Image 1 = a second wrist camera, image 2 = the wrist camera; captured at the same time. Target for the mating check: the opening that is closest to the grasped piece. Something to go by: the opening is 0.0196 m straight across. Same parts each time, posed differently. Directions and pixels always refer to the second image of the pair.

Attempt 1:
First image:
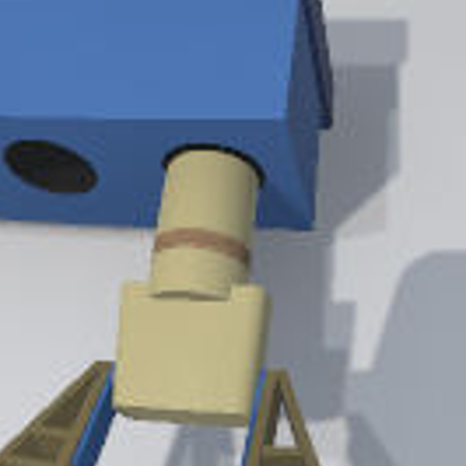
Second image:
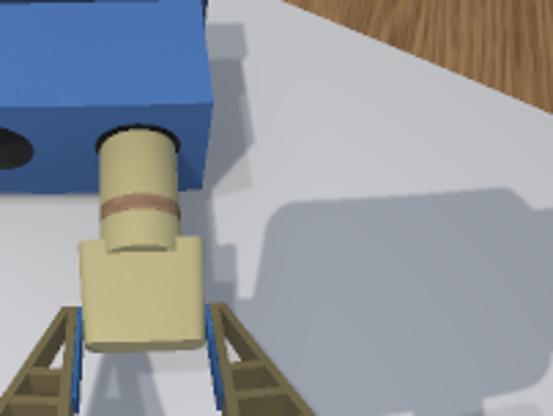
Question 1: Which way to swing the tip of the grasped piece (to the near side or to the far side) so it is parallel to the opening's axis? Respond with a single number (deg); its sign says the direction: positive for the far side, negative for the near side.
0
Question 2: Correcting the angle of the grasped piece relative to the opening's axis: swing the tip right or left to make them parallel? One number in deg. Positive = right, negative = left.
0
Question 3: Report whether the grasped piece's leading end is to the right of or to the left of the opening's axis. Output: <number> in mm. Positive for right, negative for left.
0.0

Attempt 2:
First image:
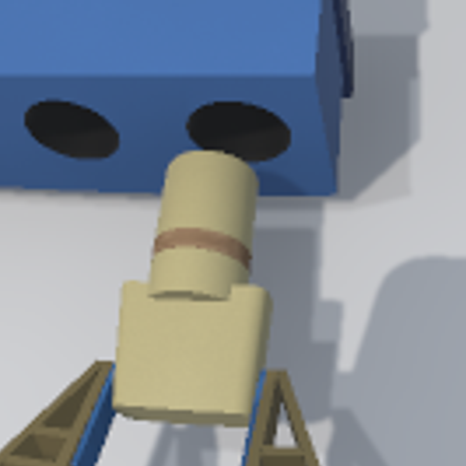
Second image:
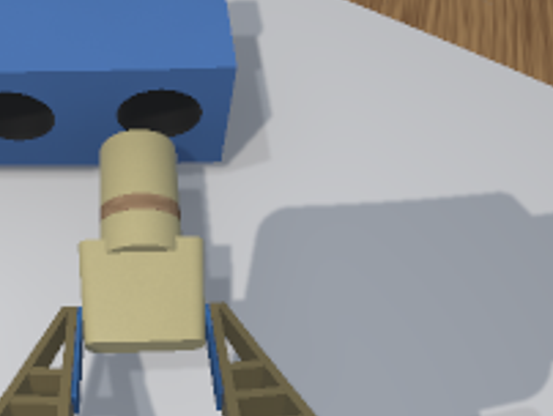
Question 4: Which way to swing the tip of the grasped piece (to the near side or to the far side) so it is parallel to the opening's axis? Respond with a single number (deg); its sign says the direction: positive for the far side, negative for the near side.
0
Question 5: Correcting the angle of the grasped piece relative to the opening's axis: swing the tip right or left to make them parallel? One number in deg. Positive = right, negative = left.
0
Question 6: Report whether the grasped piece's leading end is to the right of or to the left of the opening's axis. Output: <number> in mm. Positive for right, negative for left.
-5.2

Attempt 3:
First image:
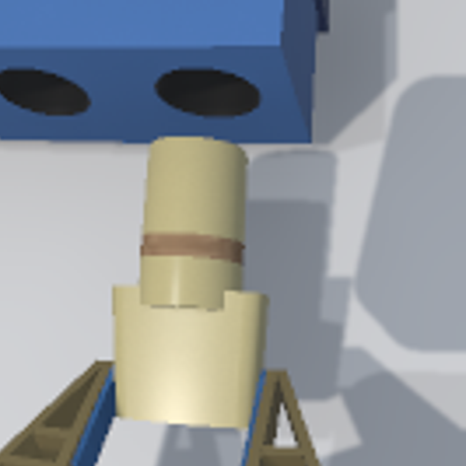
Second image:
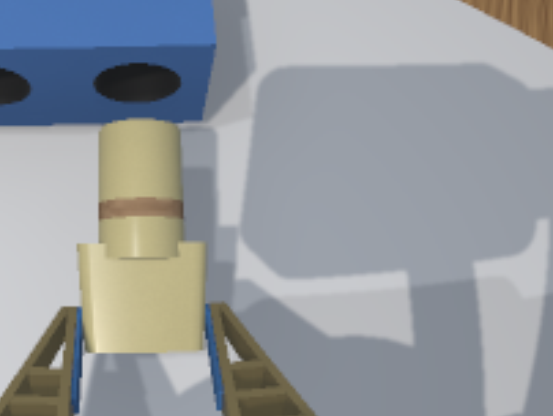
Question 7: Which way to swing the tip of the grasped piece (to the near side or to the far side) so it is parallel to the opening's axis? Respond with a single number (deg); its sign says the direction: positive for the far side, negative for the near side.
+8
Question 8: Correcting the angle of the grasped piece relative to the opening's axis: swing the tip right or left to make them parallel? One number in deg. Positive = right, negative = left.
-1
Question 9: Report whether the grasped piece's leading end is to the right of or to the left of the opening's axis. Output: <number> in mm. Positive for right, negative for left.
+0.2

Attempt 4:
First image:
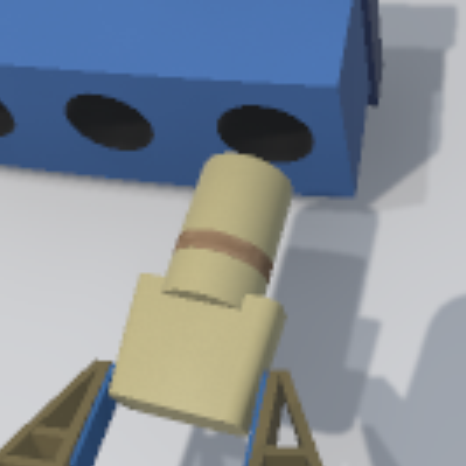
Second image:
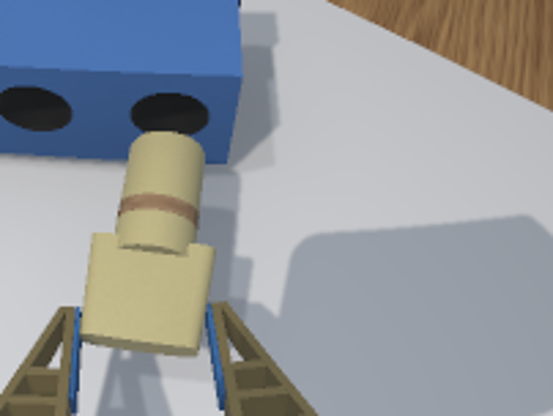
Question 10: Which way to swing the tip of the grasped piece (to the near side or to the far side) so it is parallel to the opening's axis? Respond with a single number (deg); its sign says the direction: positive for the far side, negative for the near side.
0
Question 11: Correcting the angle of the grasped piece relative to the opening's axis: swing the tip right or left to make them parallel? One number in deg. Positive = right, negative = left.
-5
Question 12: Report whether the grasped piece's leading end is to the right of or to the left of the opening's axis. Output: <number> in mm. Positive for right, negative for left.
-0.1

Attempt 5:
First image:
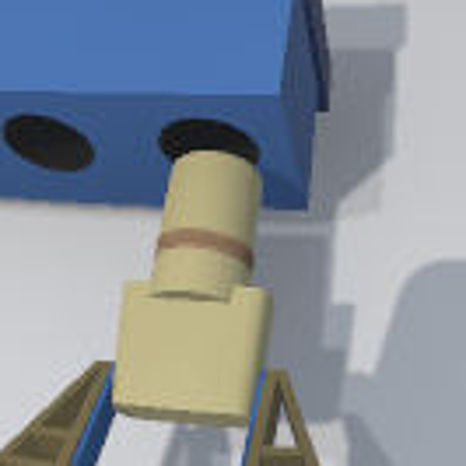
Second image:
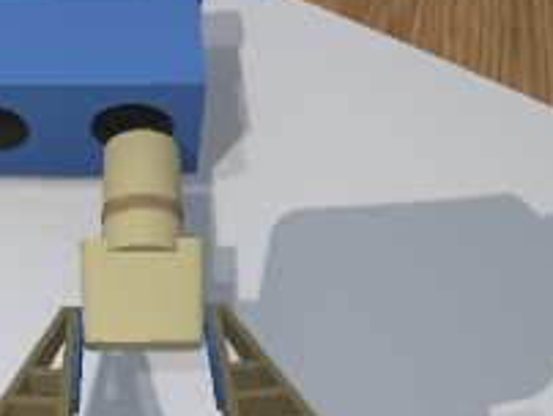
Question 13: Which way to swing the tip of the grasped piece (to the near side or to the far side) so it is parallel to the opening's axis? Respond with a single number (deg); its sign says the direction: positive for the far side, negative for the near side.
0
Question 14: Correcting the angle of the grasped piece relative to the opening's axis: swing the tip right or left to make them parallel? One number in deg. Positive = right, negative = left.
-1
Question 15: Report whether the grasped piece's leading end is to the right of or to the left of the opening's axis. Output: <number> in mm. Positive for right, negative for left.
+2.1

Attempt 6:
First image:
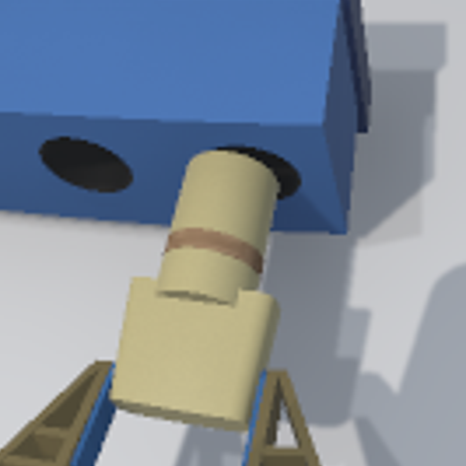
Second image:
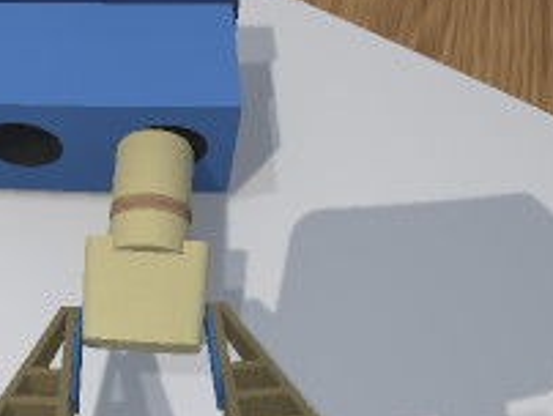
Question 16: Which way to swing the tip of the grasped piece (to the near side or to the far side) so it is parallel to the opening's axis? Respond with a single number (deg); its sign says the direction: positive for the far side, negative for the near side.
0
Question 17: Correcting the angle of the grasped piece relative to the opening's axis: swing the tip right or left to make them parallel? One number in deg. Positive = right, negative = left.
-3
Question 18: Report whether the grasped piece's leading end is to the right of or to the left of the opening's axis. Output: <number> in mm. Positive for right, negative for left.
-2.4
